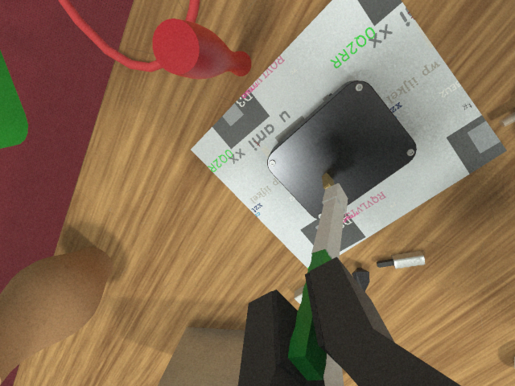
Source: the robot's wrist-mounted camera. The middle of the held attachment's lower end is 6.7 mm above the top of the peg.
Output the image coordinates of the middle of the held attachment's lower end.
(336, 193)

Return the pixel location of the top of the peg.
(329, 190)

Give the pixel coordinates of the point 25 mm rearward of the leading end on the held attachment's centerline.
(332, 217)

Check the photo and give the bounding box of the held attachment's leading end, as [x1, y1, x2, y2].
[325, 182, 348, 204]

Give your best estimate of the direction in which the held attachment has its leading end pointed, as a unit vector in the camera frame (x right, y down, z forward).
[0.31, -0.45, 0.84]

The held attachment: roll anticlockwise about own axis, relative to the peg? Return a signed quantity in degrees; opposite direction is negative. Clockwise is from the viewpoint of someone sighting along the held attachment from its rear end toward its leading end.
-10

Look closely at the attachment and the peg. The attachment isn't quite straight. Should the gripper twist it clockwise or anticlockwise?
anticlockwise

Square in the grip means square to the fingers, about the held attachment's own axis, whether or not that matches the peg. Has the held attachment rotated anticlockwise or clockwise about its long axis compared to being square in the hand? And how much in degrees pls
3 degrees clockwise

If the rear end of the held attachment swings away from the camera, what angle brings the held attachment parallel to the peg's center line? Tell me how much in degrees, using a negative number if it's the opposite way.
-3

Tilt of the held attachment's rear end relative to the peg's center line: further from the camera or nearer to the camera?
further

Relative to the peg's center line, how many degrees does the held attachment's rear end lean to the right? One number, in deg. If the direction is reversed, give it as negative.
-10

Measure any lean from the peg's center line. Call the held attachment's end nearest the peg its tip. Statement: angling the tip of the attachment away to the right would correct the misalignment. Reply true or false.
false

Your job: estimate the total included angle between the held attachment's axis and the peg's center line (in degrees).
11
